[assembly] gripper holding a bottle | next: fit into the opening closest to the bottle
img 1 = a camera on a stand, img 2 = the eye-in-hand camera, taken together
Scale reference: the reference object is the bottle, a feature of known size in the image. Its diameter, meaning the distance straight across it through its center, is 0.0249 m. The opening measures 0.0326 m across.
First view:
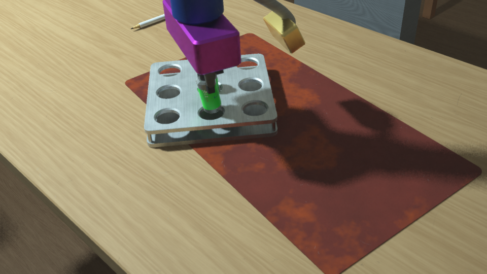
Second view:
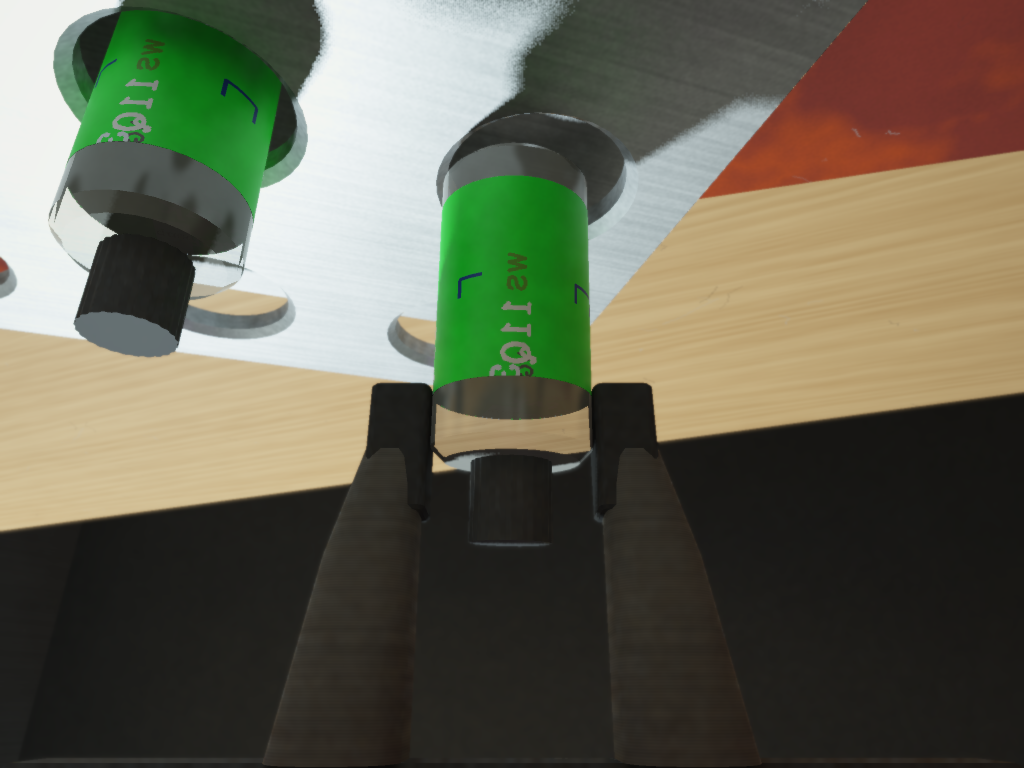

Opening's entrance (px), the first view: (211, 111)
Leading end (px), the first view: (213, 108)
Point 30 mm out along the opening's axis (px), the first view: (209, 93)
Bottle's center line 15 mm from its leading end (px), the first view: (210, 99)
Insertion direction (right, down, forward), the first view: [0.05, 0.78, 0.62]
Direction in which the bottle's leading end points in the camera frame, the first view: [0.18, 0.74, 0.64]
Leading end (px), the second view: (515, 180)
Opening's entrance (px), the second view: (536, 191)
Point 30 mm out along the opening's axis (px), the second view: (539, 335)
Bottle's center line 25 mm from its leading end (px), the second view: (513, 312)
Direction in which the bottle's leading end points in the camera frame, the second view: [0.01, -0.95, 0.30]
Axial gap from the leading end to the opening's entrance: 1.5 mm
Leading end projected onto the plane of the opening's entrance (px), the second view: (515, 173)
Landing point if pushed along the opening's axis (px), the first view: (213, 109)
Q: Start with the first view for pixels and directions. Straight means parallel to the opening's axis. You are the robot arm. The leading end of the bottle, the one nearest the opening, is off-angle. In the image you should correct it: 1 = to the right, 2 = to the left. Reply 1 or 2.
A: 2
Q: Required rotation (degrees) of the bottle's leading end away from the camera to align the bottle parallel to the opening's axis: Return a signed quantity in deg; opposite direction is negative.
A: -1
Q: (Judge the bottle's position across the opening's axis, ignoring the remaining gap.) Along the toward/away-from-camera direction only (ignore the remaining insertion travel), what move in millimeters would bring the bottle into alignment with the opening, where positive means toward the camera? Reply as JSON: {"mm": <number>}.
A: {"mm": 5.1}
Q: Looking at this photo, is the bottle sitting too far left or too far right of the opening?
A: It's sitting too far right.
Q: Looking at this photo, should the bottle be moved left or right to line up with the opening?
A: It should be moved left.
